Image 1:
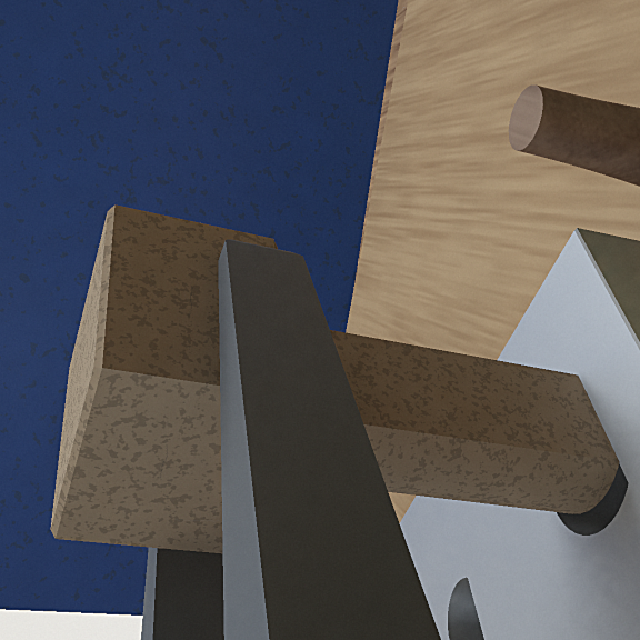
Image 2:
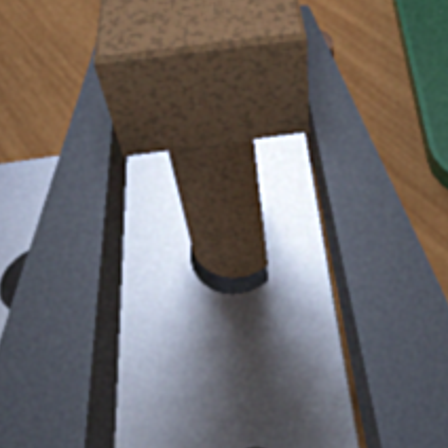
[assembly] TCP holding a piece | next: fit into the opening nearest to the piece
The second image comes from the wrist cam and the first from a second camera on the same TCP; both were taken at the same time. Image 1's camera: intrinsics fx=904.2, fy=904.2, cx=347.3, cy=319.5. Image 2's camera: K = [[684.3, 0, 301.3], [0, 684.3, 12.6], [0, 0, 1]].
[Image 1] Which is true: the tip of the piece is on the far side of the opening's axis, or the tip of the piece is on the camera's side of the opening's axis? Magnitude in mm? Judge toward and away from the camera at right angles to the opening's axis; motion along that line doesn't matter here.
3 mm to the far side
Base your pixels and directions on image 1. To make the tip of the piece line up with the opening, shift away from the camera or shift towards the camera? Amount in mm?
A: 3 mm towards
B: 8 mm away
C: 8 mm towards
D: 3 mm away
A
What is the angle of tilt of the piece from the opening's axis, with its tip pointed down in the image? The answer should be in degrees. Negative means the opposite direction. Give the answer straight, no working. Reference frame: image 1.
+1
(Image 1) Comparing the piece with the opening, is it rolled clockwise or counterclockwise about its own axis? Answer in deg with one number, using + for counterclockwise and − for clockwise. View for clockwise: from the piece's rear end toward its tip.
+1
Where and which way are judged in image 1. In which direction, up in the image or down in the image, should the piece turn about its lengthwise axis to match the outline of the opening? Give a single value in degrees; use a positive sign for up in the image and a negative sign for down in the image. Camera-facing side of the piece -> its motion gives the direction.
-1
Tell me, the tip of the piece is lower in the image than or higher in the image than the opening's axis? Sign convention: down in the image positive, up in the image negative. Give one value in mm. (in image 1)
-4
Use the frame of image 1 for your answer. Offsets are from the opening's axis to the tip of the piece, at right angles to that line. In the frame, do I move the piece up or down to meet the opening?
down
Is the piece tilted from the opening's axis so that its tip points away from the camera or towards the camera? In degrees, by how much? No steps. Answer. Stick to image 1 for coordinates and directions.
1 deg away
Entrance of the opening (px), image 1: [586, 461]
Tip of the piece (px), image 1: [577, 443]
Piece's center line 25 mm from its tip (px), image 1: [467, 426]
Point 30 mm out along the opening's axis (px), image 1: [448, 446]
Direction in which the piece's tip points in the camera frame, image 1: [0.93, 0.17, 0.34]
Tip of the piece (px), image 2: [237, 232]
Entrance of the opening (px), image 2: [237, 247]
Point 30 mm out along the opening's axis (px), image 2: [224, 190]
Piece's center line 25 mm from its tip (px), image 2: [229, 184]
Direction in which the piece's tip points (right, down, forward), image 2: [0.02, 0.74, 0.67]
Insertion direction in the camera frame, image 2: [0.06, 0.74, 0.67]
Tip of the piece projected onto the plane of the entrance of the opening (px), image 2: [237, 233]
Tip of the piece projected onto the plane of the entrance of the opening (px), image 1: [579, 443]
